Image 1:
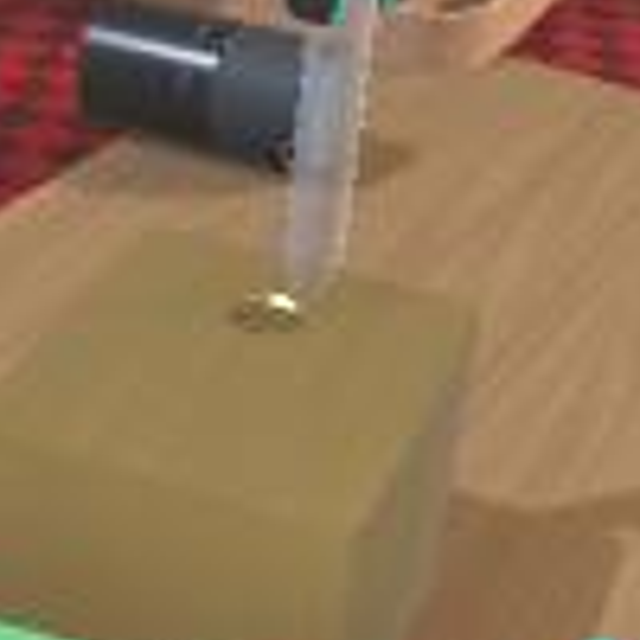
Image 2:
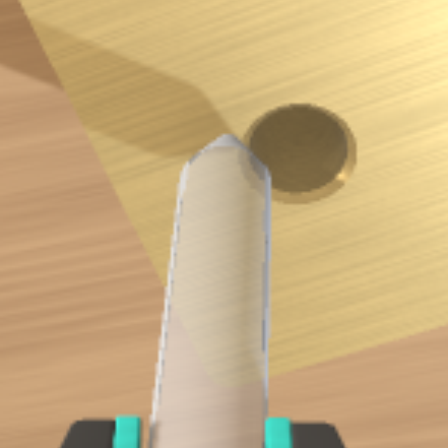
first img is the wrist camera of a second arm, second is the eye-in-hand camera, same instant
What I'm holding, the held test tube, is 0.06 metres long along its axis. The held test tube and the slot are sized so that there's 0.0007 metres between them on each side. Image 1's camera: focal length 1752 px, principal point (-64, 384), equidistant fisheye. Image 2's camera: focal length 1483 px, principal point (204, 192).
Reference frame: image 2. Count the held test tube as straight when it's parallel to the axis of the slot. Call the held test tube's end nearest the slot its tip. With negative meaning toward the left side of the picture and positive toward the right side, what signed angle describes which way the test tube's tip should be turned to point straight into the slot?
-2°
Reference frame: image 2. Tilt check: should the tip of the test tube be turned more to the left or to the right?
left
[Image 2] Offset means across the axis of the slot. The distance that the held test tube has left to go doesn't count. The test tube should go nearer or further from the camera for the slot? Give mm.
Further, 2 mm.
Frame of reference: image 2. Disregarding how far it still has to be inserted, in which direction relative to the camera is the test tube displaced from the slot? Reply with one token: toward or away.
toward
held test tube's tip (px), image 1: (305, 301)
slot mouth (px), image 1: (266, 314)
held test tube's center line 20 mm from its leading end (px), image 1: (321, 177)
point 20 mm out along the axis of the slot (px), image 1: (278, 189)
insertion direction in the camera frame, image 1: [0.01, 0.85, 0.53]
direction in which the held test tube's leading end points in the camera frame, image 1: [-0.03, 0.86, 0.50]
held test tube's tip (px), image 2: (228, 143)
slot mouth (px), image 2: (298, 155)
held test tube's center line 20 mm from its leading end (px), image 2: (220, 257)
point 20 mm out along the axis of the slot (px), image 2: (308, 270)
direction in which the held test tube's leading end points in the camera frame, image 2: [0.05, -0.54, 0.84]
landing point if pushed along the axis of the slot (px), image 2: (228, 142)
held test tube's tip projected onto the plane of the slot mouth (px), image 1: (305, 302)
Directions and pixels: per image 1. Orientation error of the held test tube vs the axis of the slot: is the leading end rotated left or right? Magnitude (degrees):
1 deg left
